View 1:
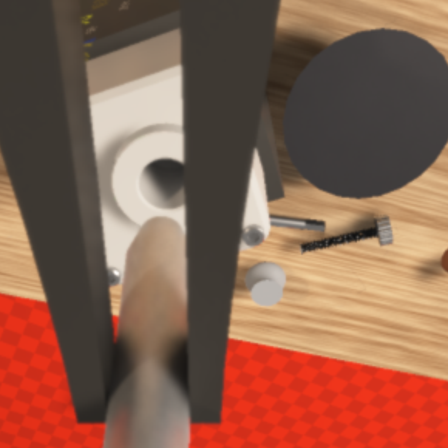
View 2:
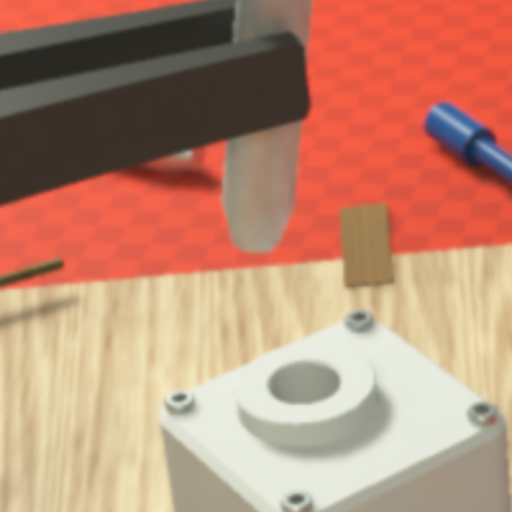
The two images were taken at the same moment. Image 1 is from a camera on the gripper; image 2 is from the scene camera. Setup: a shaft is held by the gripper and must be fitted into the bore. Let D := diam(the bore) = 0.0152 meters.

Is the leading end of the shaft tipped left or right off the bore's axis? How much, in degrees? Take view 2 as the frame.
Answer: left, 10 deg

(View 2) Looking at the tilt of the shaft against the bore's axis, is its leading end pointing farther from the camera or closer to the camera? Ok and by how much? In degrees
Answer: closer, 1 deg

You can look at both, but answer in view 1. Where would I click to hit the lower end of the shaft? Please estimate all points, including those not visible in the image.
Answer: (161, 232)

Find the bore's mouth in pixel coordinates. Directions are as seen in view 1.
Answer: (166, 185)

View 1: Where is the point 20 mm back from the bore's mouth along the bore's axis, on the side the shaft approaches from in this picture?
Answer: (162, 222)

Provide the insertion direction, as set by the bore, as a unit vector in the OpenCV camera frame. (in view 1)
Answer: [0.00, -0.65, 0.76]

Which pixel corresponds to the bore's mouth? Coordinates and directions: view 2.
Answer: (305, 381)

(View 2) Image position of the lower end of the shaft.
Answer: (255, 240)

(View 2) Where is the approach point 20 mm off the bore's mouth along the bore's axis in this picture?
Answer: (296, 302)

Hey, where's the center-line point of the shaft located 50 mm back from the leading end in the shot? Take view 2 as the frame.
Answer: (272, 19)

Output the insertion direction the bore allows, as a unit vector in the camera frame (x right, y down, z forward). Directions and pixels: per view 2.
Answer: [0.08, 0.88, 0.47]

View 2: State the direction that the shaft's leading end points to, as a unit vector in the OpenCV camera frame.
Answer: [-0.09, 0.90, 0.44]

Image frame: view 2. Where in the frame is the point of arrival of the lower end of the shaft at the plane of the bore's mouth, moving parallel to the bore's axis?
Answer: (273, 386)

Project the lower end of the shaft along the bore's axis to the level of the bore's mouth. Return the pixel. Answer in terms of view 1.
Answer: (168, 162)
